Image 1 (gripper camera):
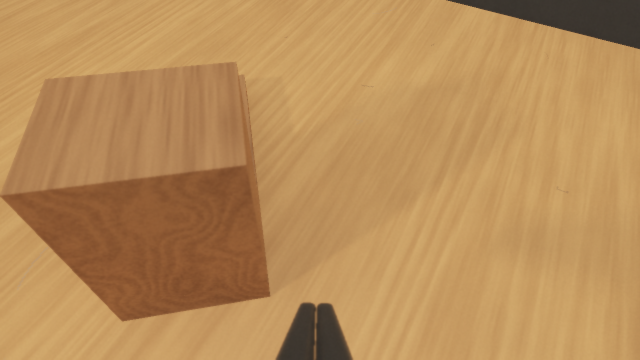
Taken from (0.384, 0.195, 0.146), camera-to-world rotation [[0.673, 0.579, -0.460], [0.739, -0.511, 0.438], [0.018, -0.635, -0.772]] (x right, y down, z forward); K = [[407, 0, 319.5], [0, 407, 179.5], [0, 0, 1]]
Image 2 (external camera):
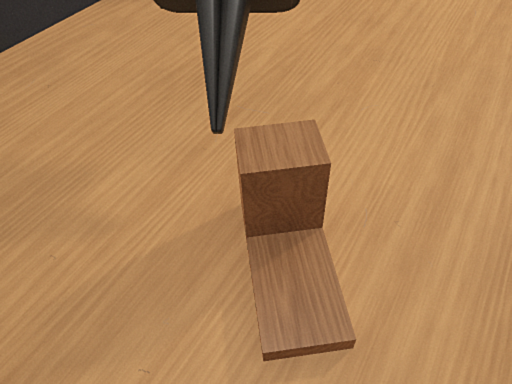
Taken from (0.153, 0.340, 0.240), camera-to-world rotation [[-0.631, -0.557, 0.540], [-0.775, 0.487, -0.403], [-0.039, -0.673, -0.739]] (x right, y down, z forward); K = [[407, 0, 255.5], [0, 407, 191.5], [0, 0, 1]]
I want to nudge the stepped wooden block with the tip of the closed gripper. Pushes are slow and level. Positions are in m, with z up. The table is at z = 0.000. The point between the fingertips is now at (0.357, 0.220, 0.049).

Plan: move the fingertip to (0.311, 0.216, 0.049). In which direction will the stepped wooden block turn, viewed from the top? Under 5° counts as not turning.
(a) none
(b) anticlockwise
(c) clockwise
a

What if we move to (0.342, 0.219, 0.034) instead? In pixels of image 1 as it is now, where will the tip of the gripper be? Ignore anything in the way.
(275, 301)

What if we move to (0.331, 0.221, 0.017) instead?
(264, 296)

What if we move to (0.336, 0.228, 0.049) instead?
(287, 244)

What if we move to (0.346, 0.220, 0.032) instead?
(290, 313)
